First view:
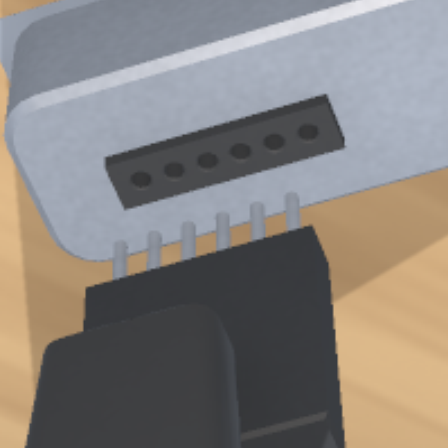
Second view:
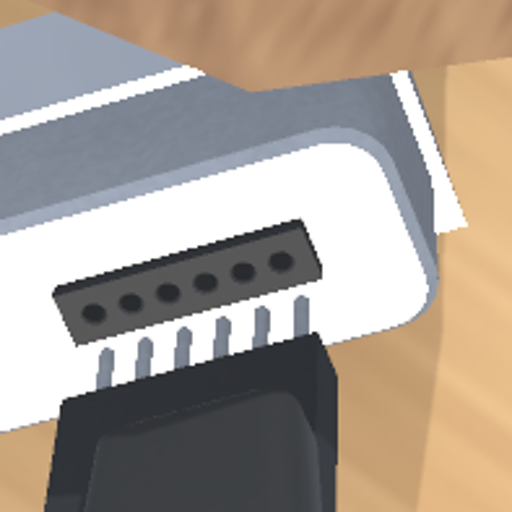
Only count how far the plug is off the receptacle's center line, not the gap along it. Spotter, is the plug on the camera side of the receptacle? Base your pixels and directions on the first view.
No

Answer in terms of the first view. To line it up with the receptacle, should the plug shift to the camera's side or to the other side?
the camera's side

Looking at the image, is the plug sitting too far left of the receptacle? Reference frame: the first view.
Yes

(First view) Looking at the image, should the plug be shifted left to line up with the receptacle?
No

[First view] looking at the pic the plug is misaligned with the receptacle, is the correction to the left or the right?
to the right
